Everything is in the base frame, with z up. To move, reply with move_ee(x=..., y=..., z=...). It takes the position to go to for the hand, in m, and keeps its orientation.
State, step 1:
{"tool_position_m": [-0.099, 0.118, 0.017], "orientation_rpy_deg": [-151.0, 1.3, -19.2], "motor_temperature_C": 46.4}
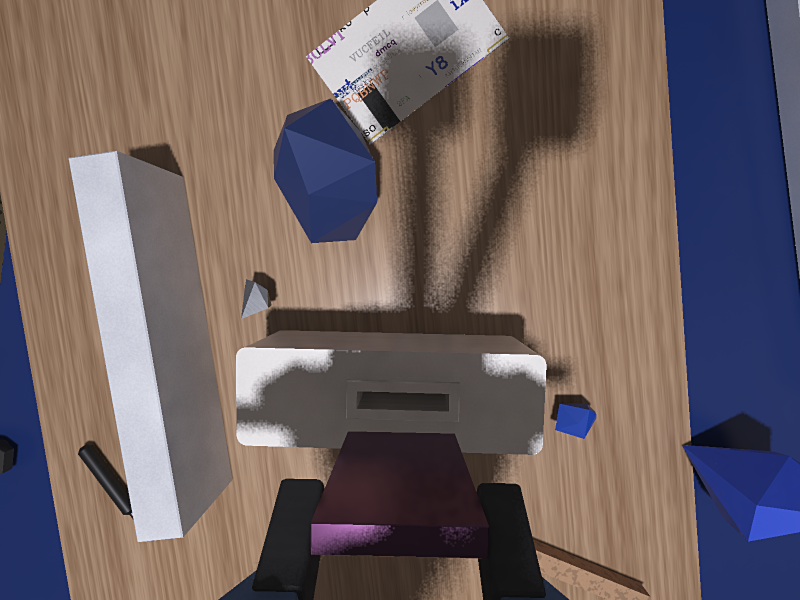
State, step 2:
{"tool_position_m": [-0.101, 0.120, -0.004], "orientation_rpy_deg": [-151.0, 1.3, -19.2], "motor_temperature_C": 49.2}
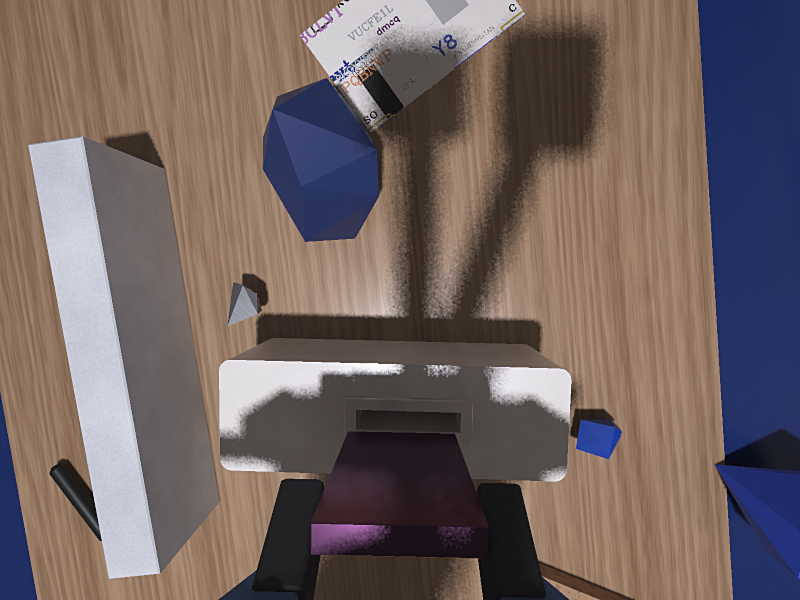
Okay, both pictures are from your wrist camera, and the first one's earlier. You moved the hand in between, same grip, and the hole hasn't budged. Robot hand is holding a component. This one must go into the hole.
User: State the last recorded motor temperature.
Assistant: 49.2 C
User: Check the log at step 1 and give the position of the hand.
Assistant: [-0.099, 0.118, 0.017]
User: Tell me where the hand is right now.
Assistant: [-0.101, 0.120, -0.004]
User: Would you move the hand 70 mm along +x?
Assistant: move_ee(x=-0.031, y=0.120, z=-0.004)
